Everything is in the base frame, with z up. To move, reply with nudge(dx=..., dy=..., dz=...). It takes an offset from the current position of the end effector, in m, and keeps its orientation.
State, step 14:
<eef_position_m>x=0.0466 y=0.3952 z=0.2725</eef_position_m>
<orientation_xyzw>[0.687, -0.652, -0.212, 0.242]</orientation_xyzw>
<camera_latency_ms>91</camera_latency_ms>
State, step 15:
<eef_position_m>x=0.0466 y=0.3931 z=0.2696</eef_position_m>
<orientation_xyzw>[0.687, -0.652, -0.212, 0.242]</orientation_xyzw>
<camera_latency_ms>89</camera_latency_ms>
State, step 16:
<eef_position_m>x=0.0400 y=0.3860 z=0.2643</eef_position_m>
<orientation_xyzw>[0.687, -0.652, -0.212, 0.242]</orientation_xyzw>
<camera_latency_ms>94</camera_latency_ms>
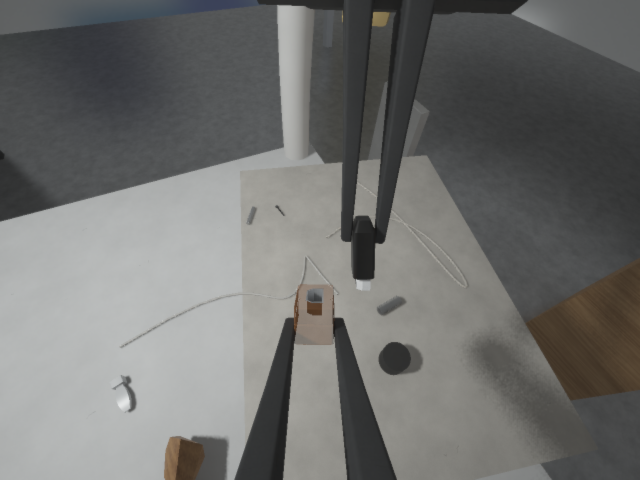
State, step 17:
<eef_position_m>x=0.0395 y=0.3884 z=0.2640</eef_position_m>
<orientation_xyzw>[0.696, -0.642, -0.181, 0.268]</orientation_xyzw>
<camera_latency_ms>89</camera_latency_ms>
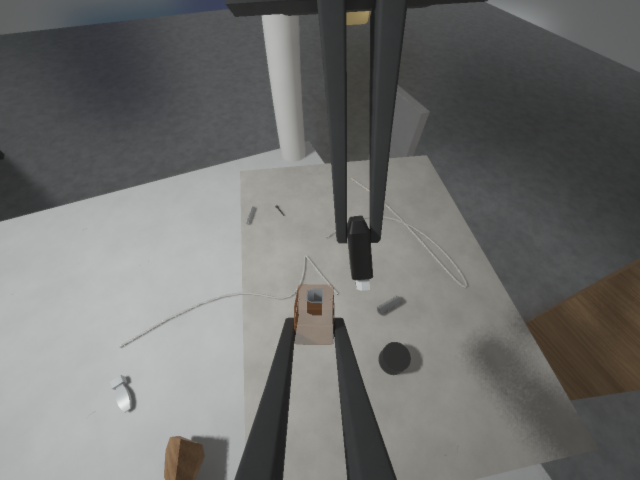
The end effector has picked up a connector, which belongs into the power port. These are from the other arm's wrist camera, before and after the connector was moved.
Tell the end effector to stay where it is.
nudge(dx=0.0000, dy=0.0000, dz=0.0000)

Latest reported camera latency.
89 ms

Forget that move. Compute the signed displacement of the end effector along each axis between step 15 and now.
x=-0.0071 y=-0.0047 z=-0.0056
